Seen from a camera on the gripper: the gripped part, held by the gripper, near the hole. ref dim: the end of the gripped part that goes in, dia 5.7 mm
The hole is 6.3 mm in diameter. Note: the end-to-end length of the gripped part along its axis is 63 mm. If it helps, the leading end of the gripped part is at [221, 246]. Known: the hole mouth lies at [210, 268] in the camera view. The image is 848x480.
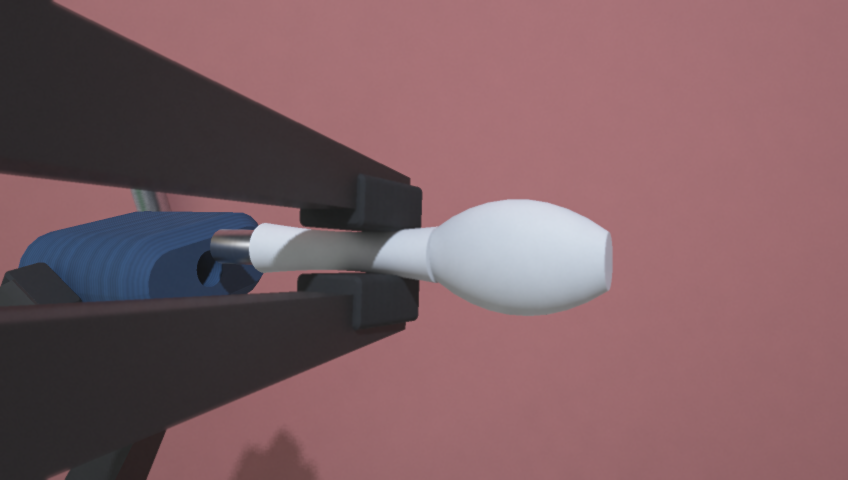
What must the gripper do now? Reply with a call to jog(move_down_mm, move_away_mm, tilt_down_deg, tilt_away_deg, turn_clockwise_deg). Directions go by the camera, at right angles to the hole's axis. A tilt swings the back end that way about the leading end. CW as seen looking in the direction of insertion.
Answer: jog(3.8, 1.5, 0, 0, 0)
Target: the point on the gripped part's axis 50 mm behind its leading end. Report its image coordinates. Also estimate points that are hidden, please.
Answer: [512, 257]
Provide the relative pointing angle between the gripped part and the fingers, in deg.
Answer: 91°
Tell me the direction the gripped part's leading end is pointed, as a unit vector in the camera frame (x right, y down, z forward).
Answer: [-0.90, -0.03, 0.43]
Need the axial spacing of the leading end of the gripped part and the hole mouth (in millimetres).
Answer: 3.5 mm
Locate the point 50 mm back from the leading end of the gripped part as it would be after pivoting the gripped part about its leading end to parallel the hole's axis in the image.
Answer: [512, 257]
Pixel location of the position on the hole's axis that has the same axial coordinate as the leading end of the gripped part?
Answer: [226, 269]
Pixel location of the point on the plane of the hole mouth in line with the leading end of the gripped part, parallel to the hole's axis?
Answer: [205, 245]
